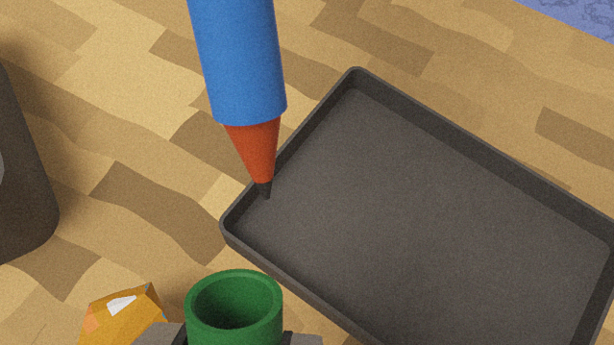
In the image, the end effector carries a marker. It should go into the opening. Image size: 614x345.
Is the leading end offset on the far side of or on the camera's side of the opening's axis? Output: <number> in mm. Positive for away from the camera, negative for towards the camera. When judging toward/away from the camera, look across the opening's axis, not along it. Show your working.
Leading end at (266, 198), opening at (234, 298)
Gap along the axis ≈ 21.5 mm
Pushed straight in, it lands at (268, 277)
Its miss has a component of 18.3 px away from the camera
Scale that way ≈ 2.86 px/mm
Offset = 18.3 / 2.86 = 6.4 mm
Answer: 6.4
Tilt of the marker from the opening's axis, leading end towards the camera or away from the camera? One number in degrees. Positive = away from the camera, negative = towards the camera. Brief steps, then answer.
If it were straight, the marker would be seen about 61° from end-on
It's seen about 58° from end-on
Its tail end leans 61 - 58 = 3° towards the camera, so its leading end points away from the camera
Answer: 3
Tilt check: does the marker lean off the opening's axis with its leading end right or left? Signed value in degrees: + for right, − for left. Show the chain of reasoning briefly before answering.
Leading end at (266, 198)
30 mm back along its center line: (241, 60)
If it were straight, that would be at (264, 56)
The difference has a component of 22.9 px left
At about 5.53 px/mm, that's 22.9 / 5.53 = 4.1 mm
Its tail end leans asin(4.1 / 30) = 8° that way, so its leading end points right
Answer: 8
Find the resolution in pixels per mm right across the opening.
4.6
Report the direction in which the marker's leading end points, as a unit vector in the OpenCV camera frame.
[0.08, 0.85, 0.53]
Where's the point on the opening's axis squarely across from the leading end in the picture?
(229, 215)
